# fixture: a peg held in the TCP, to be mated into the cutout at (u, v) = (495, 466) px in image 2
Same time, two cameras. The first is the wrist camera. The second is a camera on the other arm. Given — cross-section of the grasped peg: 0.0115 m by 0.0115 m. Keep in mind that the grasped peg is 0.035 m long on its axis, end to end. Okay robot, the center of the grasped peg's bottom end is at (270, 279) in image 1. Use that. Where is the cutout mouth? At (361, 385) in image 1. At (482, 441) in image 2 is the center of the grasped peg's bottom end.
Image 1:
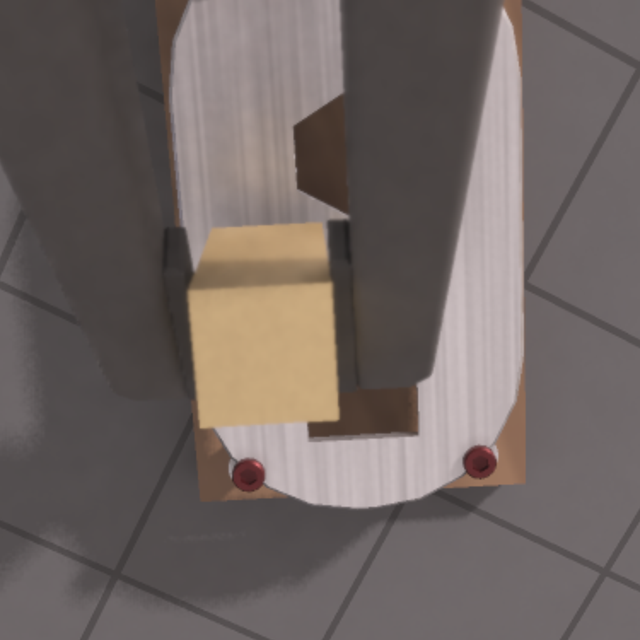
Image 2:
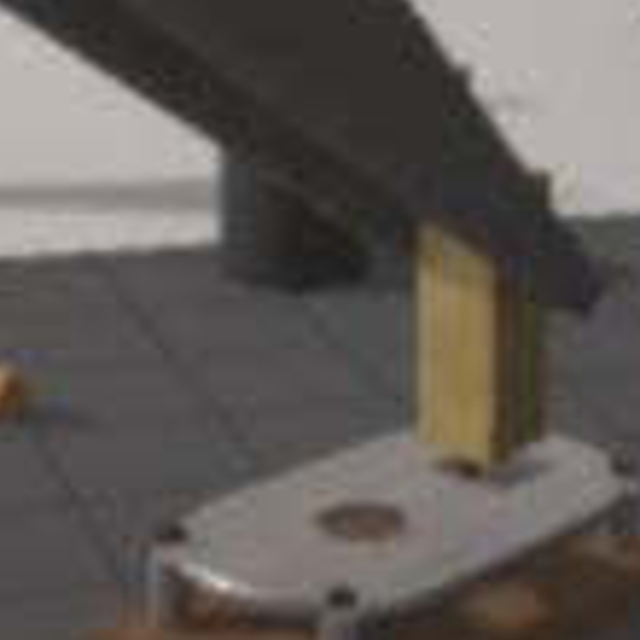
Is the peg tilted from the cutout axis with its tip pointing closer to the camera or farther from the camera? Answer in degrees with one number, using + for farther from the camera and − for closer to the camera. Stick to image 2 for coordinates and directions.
0
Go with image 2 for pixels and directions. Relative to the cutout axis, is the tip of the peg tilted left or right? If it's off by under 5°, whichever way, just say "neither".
neither
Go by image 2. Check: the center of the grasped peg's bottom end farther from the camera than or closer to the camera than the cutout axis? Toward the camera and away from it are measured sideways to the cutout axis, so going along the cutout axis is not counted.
Closer
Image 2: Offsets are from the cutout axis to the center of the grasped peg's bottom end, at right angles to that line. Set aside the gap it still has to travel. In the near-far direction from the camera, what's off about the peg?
It's too near the camera.
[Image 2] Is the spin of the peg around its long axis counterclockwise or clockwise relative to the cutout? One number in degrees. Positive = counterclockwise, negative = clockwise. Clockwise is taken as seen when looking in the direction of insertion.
0
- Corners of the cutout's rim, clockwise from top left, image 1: (301, 333), (415, 327), (419, 436), (308, 442)
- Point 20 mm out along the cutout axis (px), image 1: (368, 437)
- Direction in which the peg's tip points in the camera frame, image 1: [-0.05, -0.30, 0.95]
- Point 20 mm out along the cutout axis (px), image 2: (500, 323)
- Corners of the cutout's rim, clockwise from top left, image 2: (426, 467), (487, 442), (563, 465), (503, 492)
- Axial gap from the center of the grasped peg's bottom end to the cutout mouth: 9.9 mm
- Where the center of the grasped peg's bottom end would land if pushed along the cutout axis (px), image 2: (479, 515)
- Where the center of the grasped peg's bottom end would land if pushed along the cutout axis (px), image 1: (273, 262)
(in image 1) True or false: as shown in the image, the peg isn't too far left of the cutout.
False
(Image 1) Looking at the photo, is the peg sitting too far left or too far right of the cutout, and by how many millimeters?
Too far left, 9.9 mm
